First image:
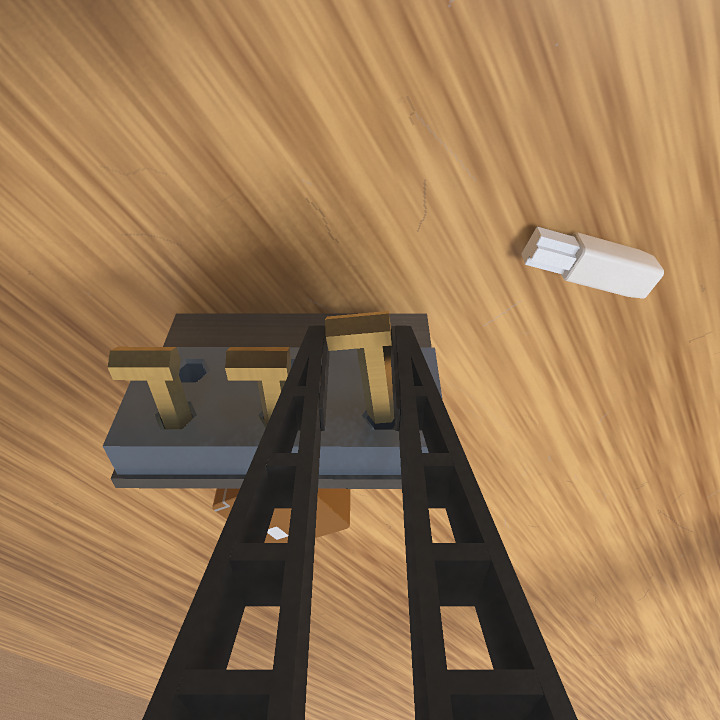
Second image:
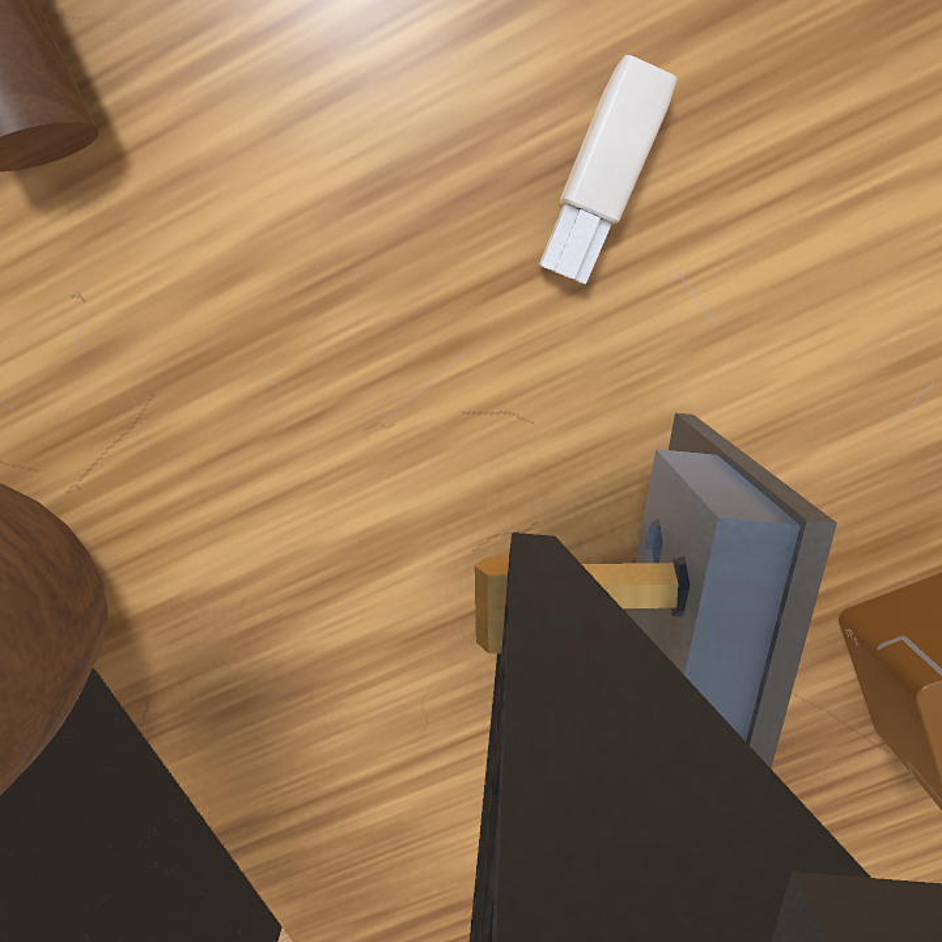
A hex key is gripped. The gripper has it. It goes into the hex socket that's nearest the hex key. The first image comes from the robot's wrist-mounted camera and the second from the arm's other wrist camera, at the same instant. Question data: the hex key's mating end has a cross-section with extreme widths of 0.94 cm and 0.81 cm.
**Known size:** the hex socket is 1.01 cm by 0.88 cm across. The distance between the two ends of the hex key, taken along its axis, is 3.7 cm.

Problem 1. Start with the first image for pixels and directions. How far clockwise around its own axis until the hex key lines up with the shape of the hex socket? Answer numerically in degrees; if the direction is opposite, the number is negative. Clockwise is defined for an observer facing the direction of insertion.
0
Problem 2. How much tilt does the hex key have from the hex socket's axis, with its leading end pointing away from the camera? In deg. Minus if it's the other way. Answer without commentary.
0
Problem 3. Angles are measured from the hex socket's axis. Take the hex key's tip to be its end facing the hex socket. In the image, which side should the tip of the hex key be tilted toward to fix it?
Left
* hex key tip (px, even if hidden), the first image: (383, 413)
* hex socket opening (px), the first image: (383, 415)
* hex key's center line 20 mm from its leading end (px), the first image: (376, 364)
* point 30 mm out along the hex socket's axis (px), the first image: (386, 339)
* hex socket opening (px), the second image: (678, 586)
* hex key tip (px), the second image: (674, 585)
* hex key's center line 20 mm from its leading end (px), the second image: (567, 587)
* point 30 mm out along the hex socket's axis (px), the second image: (518, 572)
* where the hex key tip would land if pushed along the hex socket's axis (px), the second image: (677, 586)
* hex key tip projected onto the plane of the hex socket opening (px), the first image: (383, 415)
